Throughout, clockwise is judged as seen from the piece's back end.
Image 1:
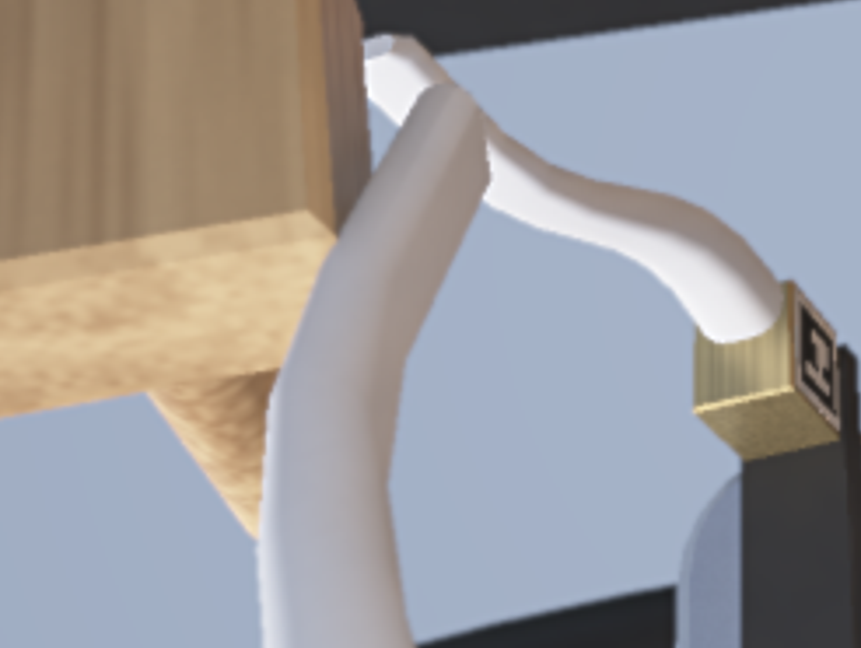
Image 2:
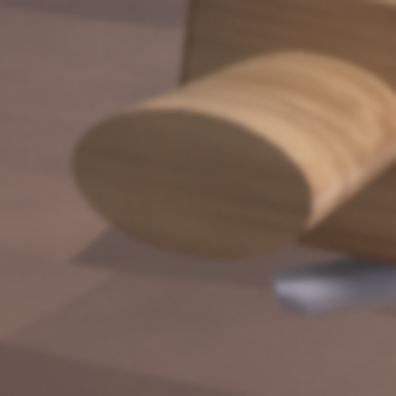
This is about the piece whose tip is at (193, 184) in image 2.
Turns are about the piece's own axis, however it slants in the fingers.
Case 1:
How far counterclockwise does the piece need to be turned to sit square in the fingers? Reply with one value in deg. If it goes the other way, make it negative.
-16
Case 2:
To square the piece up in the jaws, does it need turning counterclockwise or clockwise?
clockwise
